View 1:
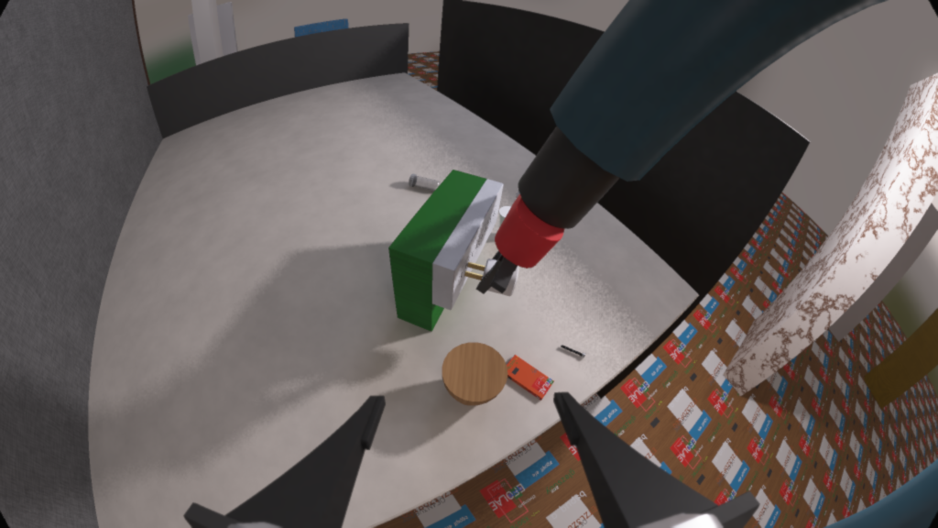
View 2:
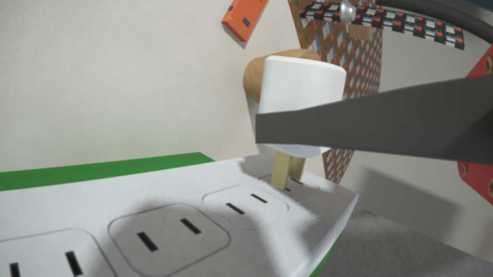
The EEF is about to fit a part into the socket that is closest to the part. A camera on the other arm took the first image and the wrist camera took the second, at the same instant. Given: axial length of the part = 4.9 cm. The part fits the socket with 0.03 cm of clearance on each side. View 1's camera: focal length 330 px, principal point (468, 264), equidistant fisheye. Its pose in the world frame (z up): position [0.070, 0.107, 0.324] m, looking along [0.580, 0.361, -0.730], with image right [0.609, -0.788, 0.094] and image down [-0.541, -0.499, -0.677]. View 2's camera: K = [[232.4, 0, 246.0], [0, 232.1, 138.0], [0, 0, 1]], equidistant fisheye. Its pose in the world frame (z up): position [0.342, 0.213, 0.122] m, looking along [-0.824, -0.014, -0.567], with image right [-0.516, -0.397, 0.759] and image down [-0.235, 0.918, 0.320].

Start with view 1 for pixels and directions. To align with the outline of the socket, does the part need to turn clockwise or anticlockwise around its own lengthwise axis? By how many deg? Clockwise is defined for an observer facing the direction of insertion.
anticlockwise, 2°
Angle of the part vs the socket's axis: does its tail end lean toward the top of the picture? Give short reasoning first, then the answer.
Leading end at (466, 268)
30 mm back along its center line: (496, 276)
If it were straight, that would be at (495, 278)
The difference has a component of 2.3 px toward the top of the picture
At about 1.04 px/mm, that's 2.3 / 1.04 = 2.2 mm
Its tail end leans asin(2.2 / 30) = 4° that way, so its leading end points toward the bottom of the picture
Answer: yes
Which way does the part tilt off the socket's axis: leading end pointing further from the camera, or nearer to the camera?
nearer
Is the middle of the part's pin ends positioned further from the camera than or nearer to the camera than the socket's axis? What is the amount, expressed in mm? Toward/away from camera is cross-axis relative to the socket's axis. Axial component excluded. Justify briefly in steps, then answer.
View 1: leading end at (466, 268), socket at (463, 270)
View 2: leading end at (286, 183), socket at (290, 184)
Let g be the gap along the axis, d the offset away from view 1's camera, and s the offset downward in view 1
s ≈ -2.4 mm
In view 1 it looks 1.6 mm out along the axis: 0.98 g + 0.18 d = 1.6
In view 2 it looks -1.8 mm across the axis (right is positive): -0.94 d - 0.33 s = -1.8
Solving: g = 1.1 mm, d = 2.8 mm
Answer: further, 2.8 mm
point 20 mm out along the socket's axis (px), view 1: (483, 277)
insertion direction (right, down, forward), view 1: [-0.93, -0.32, 0.17]
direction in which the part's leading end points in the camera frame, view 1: [-0.97, -0.25, 0.05]
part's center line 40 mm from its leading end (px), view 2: (303, 86)
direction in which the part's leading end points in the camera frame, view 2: [-0.11, 0.94, 0.31]
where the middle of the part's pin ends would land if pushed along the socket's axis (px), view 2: (285, 185)
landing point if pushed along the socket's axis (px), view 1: (465, 268)
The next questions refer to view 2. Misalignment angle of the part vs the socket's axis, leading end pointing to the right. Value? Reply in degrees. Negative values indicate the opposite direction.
5
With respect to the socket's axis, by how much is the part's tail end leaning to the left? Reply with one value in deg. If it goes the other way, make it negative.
5
